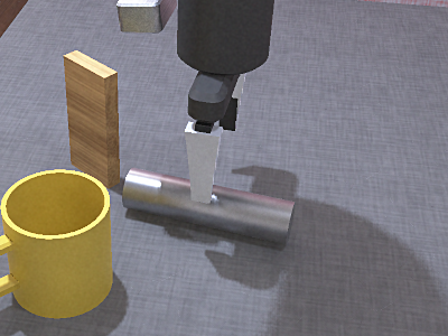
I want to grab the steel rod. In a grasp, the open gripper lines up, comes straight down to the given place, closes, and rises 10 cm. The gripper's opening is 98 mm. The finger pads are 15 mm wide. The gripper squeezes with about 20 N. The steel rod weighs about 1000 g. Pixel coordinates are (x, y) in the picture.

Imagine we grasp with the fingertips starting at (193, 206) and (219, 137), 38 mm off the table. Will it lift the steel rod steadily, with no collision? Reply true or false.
false
